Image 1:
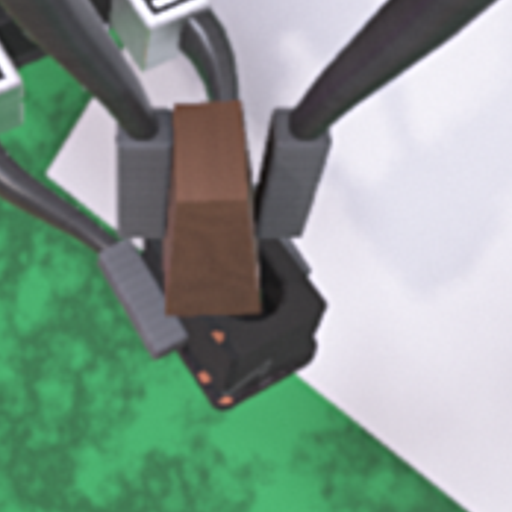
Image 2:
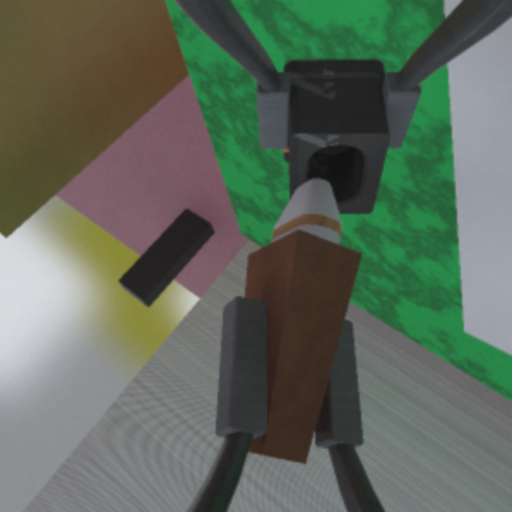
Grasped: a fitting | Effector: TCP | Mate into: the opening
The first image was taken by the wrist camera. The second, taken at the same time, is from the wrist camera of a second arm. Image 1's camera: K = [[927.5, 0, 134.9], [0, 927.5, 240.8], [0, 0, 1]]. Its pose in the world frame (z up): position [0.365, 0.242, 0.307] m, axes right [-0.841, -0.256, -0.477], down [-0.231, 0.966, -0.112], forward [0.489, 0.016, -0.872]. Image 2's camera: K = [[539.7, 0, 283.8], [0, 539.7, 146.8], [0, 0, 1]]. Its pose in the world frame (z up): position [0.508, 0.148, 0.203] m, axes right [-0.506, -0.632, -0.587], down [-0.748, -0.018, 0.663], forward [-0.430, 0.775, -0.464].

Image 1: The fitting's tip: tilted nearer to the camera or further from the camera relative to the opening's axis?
Further

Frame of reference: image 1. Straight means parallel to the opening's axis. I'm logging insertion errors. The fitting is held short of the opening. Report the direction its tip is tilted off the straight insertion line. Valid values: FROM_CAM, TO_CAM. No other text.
FROM_CAM

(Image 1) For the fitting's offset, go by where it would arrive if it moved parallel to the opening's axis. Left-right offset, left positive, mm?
4 mm

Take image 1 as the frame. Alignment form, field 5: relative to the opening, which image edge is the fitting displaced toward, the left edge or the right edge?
Left edge

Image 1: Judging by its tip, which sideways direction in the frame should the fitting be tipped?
Left

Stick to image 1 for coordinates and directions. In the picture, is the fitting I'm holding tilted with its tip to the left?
No

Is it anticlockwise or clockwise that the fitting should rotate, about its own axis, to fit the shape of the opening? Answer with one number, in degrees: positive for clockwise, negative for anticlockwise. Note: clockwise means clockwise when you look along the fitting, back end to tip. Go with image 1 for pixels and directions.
-30

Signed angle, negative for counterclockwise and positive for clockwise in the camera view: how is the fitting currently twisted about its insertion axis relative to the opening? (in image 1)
30°

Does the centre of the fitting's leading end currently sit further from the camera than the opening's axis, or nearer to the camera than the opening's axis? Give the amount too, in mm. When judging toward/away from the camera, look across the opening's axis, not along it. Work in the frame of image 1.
Nearer, 4 mm

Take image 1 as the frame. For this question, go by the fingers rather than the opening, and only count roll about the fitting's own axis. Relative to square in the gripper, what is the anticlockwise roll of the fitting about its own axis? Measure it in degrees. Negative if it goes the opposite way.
+1
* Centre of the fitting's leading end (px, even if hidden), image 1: [210, 271]
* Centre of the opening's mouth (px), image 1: [233, 265]
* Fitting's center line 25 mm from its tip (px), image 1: [210, 231]
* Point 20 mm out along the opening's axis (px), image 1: [244, 210]
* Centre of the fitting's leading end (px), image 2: [313, 187]
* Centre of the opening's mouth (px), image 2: [335, 177]
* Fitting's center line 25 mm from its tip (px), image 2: [296, 285]
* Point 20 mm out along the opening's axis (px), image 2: [341, 248]
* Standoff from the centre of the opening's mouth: 3 mm
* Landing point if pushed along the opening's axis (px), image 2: [312, 178]
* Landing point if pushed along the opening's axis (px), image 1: [209, 279]
